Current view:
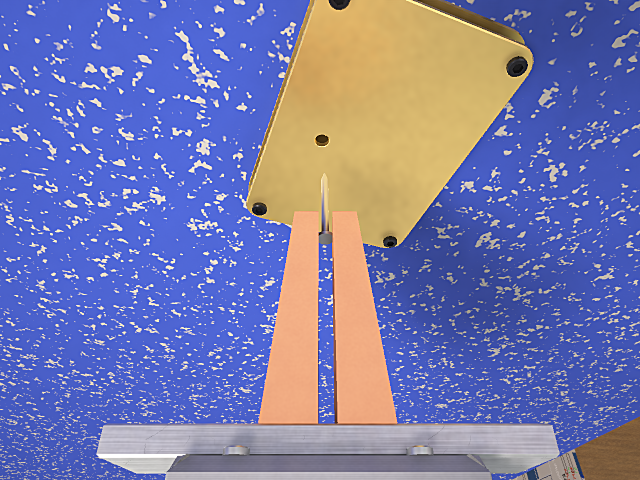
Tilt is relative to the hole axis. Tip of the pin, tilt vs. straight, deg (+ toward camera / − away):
2°

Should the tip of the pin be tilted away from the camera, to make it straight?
Yes

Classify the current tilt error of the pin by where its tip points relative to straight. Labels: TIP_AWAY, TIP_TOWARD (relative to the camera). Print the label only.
TIP_TOWARD

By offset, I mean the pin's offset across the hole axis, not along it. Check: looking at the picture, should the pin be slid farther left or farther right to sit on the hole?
Farther left
